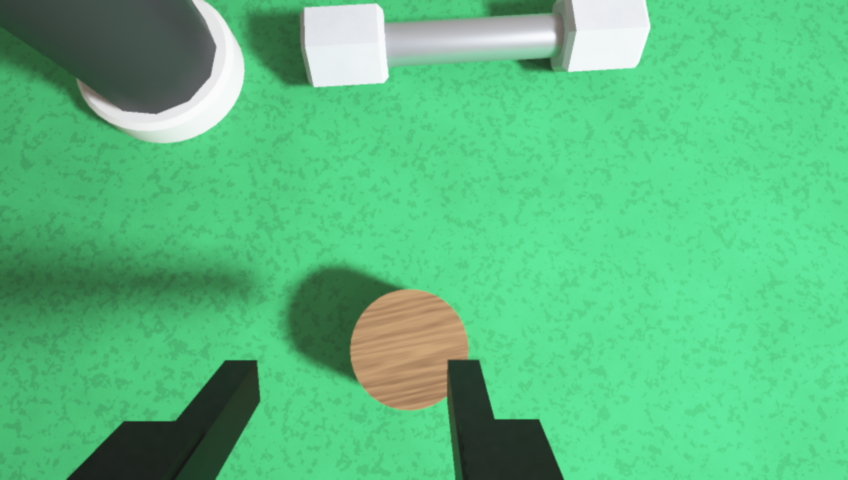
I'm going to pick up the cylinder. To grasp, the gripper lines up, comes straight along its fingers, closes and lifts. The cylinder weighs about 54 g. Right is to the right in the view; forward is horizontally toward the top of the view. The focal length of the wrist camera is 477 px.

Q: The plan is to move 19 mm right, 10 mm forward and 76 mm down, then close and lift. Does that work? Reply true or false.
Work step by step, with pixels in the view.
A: Open fingertips: (346, 347) and (474, 347)
Their height above the table: 19 mm
Way in: clear.
The fingers overlap it by 24 mm from their tips.
Width at the pads: 55 mm
Once gripped, the pads press on it head-on.
Weight: about 54 g
Center of mass: (410, 347)
The pads can hold that.
Answer: true

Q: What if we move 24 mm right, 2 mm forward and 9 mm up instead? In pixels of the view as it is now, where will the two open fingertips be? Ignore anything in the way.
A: (325, 377) and (522, 376)

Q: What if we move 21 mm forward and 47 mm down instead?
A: (296, 322) and (440, 321)

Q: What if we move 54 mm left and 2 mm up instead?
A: (98, 381) and (290, 380)

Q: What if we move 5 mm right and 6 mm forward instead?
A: (275, 362) and (462, 361)

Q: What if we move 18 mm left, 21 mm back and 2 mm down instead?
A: (204, 444) and (395, 443)

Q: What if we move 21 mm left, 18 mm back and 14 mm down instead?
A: (211, 427) and (389, 426)

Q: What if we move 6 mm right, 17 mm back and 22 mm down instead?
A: (290, 422) and (459, 421)
